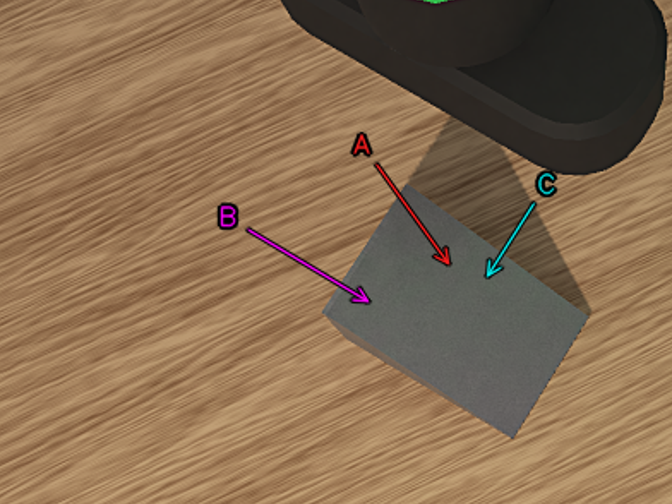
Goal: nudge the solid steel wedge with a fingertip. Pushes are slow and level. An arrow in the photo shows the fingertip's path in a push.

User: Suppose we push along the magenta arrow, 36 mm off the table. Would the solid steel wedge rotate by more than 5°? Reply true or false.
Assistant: true
